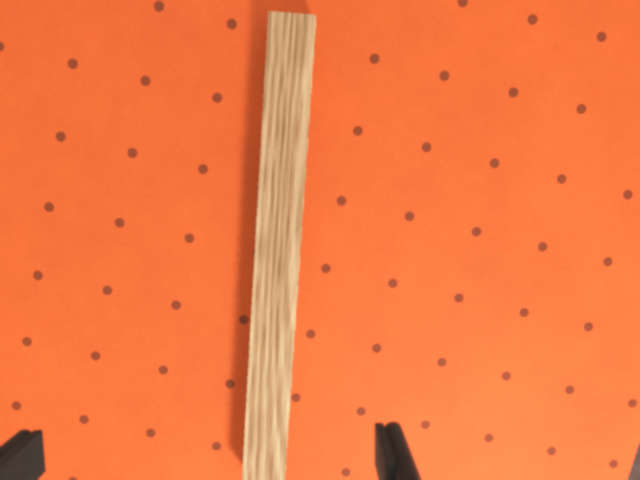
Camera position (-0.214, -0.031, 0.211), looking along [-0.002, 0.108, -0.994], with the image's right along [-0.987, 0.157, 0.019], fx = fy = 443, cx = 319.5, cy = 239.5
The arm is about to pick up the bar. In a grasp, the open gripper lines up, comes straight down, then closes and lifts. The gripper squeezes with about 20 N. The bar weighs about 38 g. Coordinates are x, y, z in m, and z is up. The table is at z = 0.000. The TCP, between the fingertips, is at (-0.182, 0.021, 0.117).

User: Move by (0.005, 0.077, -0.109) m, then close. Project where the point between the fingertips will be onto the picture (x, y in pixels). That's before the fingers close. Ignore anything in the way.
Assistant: (281, 467)

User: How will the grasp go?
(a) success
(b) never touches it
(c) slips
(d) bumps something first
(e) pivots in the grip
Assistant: a

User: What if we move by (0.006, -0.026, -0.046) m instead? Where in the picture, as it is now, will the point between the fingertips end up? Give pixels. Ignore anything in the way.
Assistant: (208, 291)

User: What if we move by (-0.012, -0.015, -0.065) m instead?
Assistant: (276, 301)
